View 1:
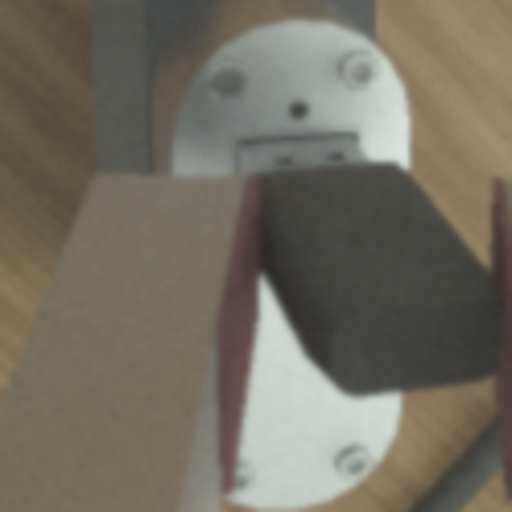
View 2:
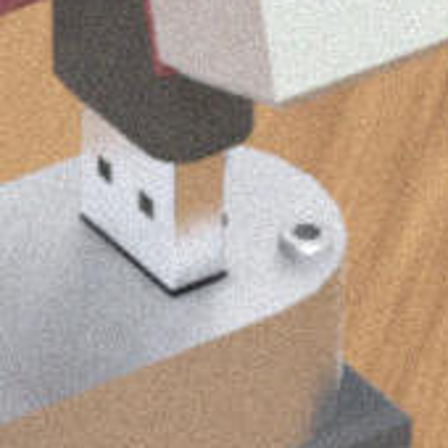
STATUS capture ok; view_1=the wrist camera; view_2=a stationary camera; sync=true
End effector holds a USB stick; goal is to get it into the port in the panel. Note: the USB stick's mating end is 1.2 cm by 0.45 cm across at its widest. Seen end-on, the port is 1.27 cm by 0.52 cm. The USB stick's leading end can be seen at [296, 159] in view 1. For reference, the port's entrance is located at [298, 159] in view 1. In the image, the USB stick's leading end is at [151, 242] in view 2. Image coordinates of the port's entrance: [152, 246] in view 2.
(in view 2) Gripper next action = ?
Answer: It's lined up and straight, so guide it straight in.
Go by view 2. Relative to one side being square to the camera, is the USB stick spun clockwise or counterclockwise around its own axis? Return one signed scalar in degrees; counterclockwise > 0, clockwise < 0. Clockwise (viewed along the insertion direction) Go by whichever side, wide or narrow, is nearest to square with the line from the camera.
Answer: 34
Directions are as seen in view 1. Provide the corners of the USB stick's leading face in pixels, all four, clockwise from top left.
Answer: [237, 144], [353, 134], [352, 175], [238, 185]
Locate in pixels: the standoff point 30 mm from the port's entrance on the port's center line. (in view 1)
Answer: [380, 284]
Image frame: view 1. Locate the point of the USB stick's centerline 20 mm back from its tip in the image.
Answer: [347, 238]
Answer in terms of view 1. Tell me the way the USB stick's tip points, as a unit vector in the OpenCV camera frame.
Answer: [-0.30, -0.38, 0.88]
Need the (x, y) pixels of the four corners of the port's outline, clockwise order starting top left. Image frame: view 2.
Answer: [75, 215], [133, 193], [232, 276], [172, 300]
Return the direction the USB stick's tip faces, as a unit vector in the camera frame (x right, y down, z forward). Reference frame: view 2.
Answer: [-0.01, 0.79, 0.62]
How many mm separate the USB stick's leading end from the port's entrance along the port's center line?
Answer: 0 mm
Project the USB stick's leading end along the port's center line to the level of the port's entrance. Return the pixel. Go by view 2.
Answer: [151, 244]
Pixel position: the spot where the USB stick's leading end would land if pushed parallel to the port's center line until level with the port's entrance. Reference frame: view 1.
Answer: [295, 159]
